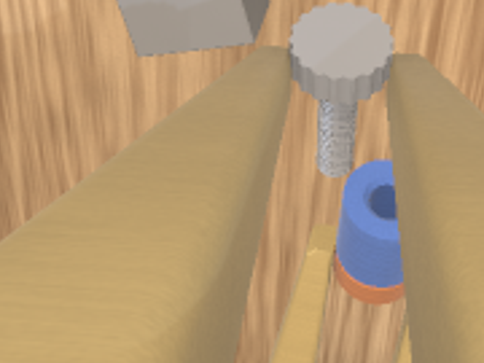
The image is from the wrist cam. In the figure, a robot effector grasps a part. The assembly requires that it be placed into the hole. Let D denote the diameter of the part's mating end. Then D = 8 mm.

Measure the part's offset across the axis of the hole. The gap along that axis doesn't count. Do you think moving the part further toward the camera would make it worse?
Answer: Yes
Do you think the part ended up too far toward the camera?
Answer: Yes
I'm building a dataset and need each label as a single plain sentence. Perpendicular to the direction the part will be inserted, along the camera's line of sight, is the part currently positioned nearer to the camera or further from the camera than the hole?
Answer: It is positioned nearer to the camera.
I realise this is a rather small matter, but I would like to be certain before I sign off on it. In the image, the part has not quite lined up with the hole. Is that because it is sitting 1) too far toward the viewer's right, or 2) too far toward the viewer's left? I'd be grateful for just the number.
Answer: 2
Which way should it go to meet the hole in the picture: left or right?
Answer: Right
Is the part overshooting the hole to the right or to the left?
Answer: left
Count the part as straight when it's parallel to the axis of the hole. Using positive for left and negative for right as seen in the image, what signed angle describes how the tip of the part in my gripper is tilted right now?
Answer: -2°
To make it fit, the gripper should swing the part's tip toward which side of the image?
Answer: Left
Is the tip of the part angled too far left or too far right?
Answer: Too far right
